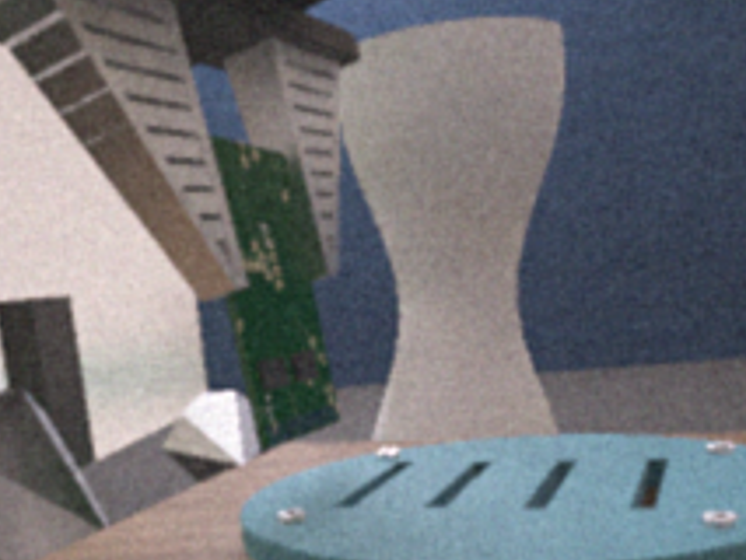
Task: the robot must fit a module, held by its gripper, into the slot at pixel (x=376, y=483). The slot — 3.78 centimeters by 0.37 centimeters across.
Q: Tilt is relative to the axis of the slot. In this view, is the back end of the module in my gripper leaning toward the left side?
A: Yes

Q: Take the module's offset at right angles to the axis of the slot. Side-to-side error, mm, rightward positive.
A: -12.9 mm

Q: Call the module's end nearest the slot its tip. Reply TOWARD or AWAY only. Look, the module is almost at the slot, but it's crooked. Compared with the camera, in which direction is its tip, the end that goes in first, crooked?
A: TOWARD

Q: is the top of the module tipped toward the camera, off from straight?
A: no
